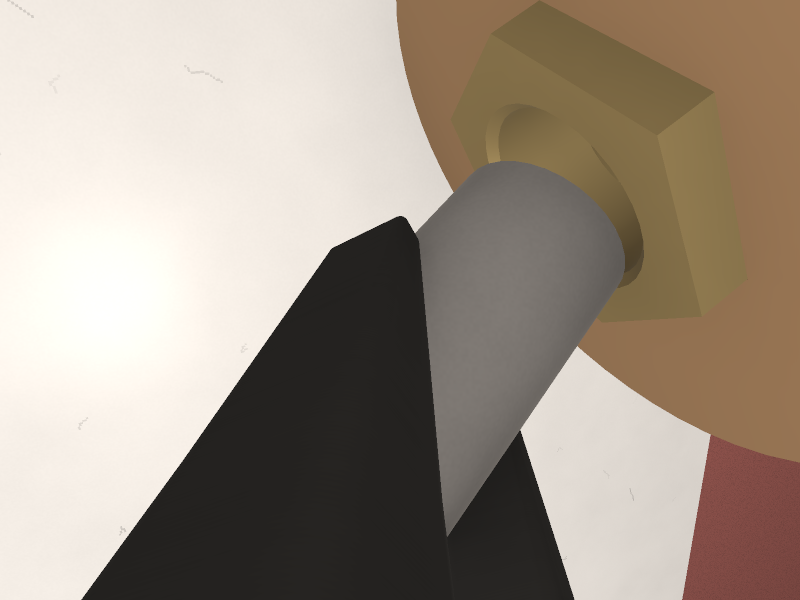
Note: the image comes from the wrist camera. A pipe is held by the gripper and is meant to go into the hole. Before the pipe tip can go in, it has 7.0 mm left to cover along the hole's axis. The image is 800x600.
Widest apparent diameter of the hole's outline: 197 px
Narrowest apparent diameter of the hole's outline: 95 px
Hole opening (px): (555, 201)
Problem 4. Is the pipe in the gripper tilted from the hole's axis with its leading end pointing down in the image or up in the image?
Up
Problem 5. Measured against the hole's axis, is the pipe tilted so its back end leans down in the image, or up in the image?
Down
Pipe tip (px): (535, 237)
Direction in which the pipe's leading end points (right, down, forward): [0.62, -0.69, 0.37]
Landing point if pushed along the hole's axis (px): (560, 218)
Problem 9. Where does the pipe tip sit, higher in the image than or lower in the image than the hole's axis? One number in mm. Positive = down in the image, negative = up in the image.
3
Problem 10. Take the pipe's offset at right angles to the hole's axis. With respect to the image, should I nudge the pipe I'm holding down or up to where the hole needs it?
up
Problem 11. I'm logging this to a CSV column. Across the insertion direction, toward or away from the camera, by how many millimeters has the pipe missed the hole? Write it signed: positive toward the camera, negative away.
-3
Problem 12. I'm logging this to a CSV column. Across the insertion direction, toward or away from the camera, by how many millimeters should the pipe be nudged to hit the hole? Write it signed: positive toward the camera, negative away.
3
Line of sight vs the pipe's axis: 53°
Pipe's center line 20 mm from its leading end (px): (481, 304)
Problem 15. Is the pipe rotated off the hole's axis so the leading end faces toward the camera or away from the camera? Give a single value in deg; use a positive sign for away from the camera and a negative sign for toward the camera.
15
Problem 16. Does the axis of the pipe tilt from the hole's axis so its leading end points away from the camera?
Yes
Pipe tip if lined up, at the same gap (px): (529, 221)
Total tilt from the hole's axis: 18°
